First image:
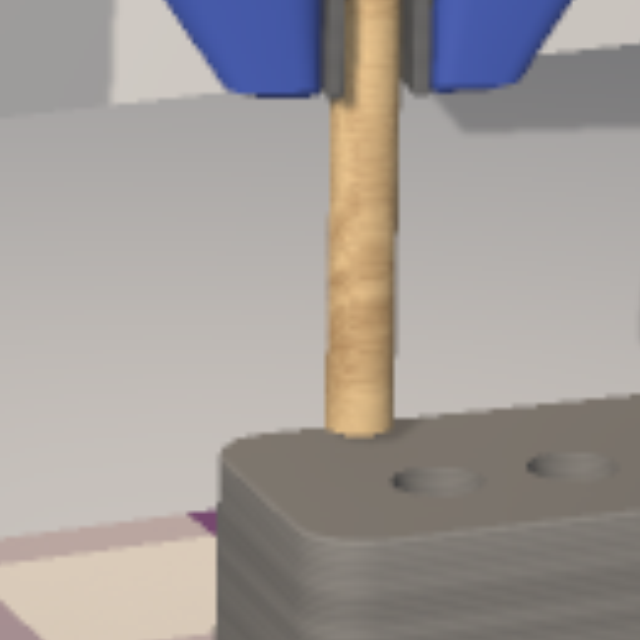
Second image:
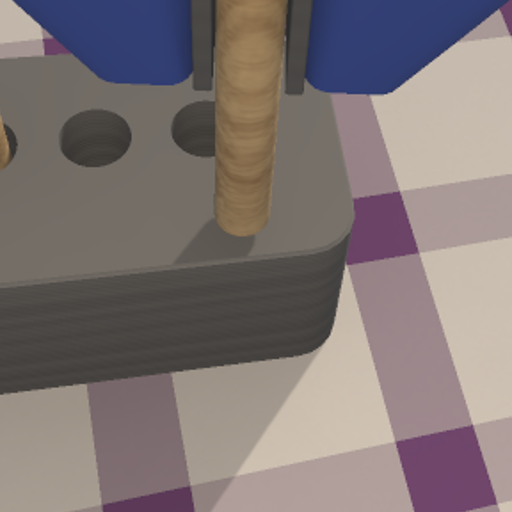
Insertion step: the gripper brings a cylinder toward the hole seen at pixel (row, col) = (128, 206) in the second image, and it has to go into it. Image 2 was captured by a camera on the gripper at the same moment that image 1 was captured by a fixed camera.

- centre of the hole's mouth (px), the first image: (438, 481)
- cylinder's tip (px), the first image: (359, 424)
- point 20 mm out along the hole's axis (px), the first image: (444, 224)
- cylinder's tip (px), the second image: (242, 212)
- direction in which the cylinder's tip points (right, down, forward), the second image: [-0.14, 0.55, 0.82]
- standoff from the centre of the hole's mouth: 1.3 mm
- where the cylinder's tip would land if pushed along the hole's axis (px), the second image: (242, 219)
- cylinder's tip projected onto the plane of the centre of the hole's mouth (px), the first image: (358, 440)

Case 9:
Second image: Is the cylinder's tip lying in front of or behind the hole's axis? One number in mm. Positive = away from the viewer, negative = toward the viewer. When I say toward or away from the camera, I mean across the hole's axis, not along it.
-10.8

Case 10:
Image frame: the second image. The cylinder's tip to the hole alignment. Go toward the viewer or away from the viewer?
away

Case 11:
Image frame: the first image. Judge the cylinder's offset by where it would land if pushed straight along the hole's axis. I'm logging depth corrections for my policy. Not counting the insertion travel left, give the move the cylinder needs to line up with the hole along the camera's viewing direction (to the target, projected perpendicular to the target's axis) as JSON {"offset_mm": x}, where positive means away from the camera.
{"offset_mm": -9.6}

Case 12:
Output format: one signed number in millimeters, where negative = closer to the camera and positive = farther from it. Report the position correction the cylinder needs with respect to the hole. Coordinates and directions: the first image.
-9.6

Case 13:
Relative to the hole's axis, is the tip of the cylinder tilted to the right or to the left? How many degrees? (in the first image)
0°
